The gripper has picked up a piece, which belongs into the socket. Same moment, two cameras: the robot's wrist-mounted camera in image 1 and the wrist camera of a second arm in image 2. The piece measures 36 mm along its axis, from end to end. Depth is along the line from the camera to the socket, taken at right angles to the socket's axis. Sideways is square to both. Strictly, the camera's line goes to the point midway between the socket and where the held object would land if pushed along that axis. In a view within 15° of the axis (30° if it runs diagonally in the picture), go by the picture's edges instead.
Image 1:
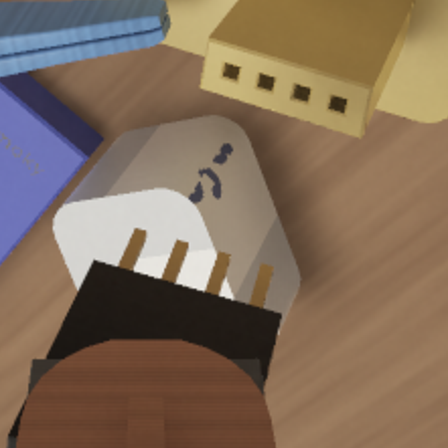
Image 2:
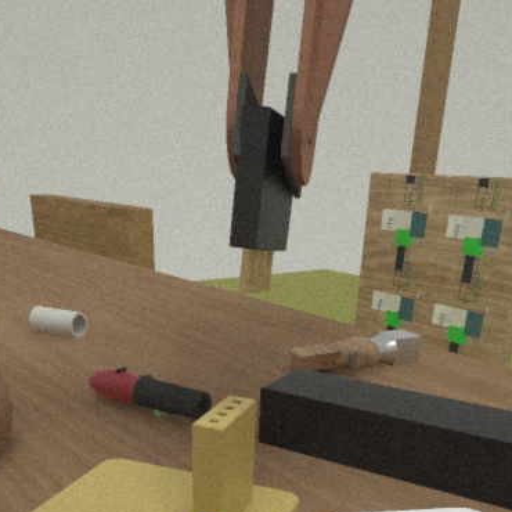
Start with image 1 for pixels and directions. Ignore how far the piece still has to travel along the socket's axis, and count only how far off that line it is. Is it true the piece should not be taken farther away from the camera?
Yes

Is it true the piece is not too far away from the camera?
No

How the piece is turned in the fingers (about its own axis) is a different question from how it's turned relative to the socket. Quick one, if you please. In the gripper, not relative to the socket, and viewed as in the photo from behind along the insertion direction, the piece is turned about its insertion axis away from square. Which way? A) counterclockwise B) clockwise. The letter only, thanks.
B

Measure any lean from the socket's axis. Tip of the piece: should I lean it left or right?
Right.
